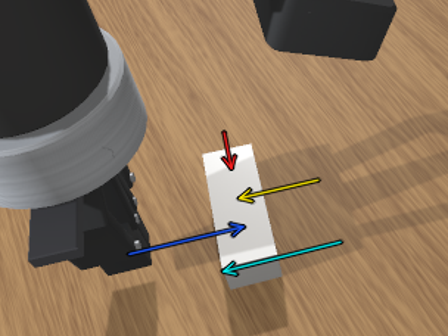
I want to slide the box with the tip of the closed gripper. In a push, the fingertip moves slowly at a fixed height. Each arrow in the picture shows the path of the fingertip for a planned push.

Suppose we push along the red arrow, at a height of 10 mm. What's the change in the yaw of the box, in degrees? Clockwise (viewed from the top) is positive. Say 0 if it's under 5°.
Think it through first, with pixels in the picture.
The push goes from [224, 132] to [231, 168].
In the picture, it goes mostly down.
The center of mass is at [241, 213].
The push's line passes through the center of mass.
Pushing down, through the center of mass, slides it with almost no turn.
Answer: 0
